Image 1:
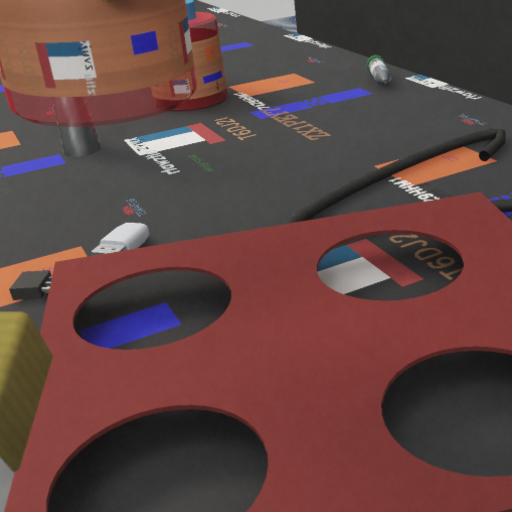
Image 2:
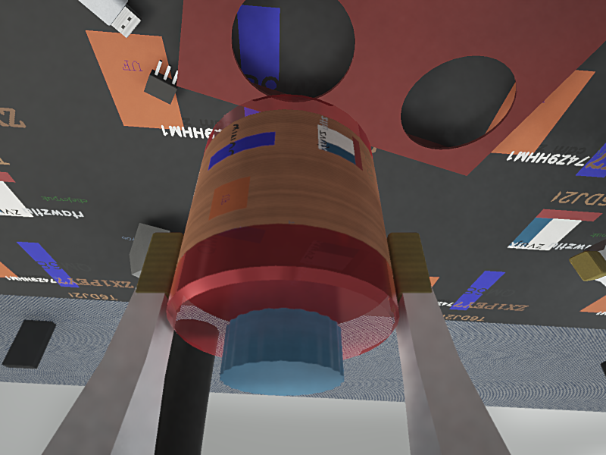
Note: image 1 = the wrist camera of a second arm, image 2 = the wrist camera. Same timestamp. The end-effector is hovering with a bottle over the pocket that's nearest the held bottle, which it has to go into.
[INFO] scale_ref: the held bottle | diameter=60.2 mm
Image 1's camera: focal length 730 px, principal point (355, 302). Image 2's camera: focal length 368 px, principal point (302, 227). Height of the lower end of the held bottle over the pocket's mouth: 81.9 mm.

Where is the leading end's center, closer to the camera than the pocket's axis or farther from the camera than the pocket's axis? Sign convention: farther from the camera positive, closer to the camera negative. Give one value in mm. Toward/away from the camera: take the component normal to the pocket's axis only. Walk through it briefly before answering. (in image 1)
Image 1: leading end at (106, 98), pocket at (153, 304)
Image 2: leading end at (289, 164), pocket at (293, 49)
Let g be the gap along the axis, d the offset away from image 1's camera, and s the offset to the right in image 1
s ≈ 0.9 mm
In image 1 it looks 70.3 mm out along the axis: 0.87 g + 0.49 d = 70.3
In image 2 it looks 2.6 mm across the axis (right is positive): -0.99 d + 0.13 s = 2.6
Solving: g = 82.2 mm, d = -2.5 mm
Final answer: -2.5

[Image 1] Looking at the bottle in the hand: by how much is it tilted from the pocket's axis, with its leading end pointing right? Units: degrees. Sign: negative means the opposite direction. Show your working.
Leading end at (106, 98)
20 mm back along its center line: (94, 36)
If it were straight, that would be at (92, 36)
The difference has a component of 1.9 px right
At about 3.25 px/mm, that's 1.9 / 3.25 = 0.6 mm
Its back end leans asin(0.6 / 20) = 2° that way, so its leading end points left
Final answer: -2

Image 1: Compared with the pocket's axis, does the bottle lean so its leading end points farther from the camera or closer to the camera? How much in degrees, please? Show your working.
Leading end at (106, 98)
20 mm back along its center line: (94, 36)
If it were straight, that would be at (92, 36)
The difference has a component of 0.3 px closer to the camera
At about 0.57 px/mm, that's 0.3 / 0.57 = 0.5 mm
Its back end leans asin(0.5 / 20) = 1° that way, so its leading end points farther from the camera
Final answer: 1° farther
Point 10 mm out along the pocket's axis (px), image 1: (148, 282)
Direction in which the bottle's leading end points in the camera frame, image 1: [0.02, 0.85, 0.53]
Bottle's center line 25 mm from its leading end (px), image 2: (287, 216)
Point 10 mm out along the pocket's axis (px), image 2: (292, 59)
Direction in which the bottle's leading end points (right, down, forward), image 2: [0.00, -0.79, 0.61]
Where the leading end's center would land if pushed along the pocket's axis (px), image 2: (298, 48)
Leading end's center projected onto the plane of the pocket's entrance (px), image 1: (156, 306)
